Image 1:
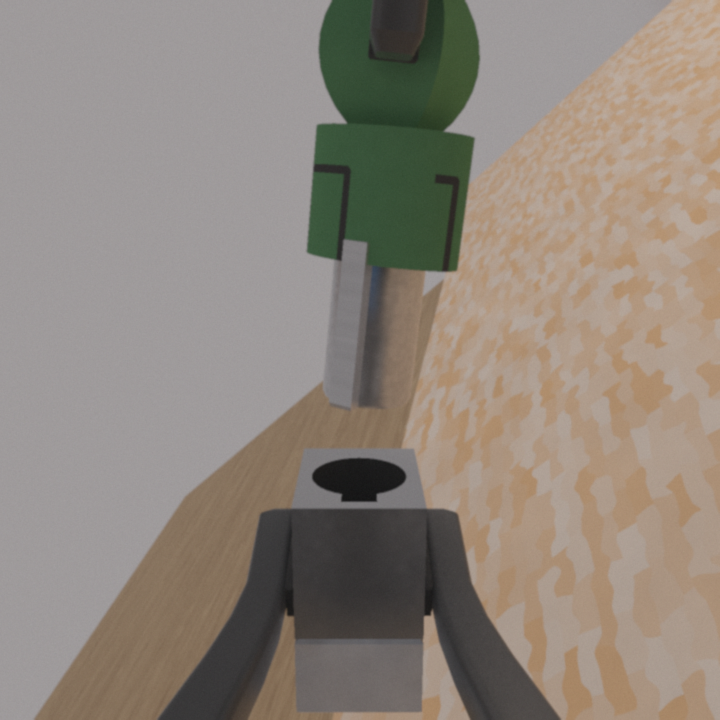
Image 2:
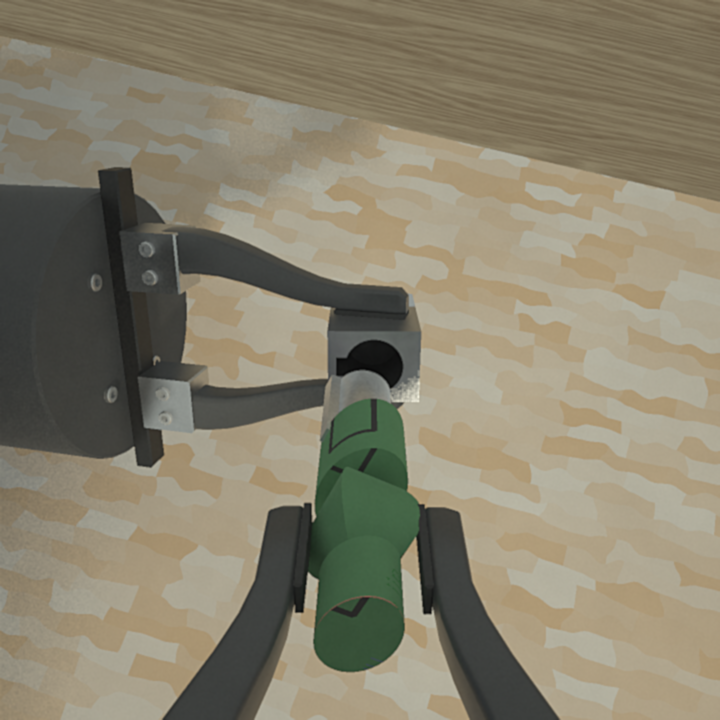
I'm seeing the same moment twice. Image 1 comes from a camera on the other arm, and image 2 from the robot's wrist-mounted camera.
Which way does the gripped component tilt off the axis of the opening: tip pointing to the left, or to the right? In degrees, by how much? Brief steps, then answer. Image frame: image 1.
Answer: Tip at (366, 395)
30 mm back along its center line: (387, 194)
If it were straight, that would be at (366, 193)
The difference has a component of 20.5 px to the right
At about 7.01 px/mm, that's 20.5 / 7.01 = 2.9 mm
Its back end leans asin(2.9 / 30) = 6° that way, so its tip points to the left
Answer: Left, 6°

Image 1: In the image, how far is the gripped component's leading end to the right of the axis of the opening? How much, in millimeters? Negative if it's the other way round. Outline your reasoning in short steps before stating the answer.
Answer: Tip at (366, 395), opening at (359, 475)
Gap along the axis ≈ 14.4 mm
Pushed straight in, it lands at (365, 482)
Its miss has a component of 6.9 px to the right
Scale that way ≈ 6.25 px/mm
Offset = 6.9 / 6.25 = 1.1 mm
Answer: +1.1

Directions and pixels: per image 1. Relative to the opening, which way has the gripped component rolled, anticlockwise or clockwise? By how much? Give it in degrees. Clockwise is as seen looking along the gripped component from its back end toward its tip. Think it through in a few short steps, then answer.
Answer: Across its tip, its midline runs from (329, 387) to (404, 404)
Matched to the opening, that would run from (324, 391) to (407, 399)
So it's rolled about 26° clockwise
Answer: Clockwise, 26°

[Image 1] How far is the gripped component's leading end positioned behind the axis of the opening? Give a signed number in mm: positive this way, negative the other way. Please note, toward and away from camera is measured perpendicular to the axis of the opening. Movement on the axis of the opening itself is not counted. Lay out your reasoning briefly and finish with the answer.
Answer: Image 1: tip at (366, 395), opening at (359, 475)
Image 2: tip at (362, 394), opening at (373, 367)
Let g be the gap along the axis, d the offset away from image 1's camera, and s the offset to the right in image 1
s ≈ 1.1 mm
In image 1 it looks 12.0 mm out along the axis: 0.92 g + 0.39 d = 12.0
In image 2 it looks -3.1 mm across the axis (right is positive): 1.0 d - 0.06 s = -3.1
Solving: g = 14.3 mm, d = -3.0 mm
Answer: -3.0
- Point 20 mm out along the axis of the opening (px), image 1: (359, 355)
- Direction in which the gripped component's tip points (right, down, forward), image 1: [-0.10, 0.97, 0.24]
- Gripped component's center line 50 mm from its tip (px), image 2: (360, 536)
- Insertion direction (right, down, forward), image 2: [0.00, -0.37, 0.93]
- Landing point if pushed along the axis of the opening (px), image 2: (362, 371)

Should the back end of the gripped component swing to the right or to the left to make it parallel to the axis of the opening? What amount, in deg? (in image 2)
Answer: Right, 1°
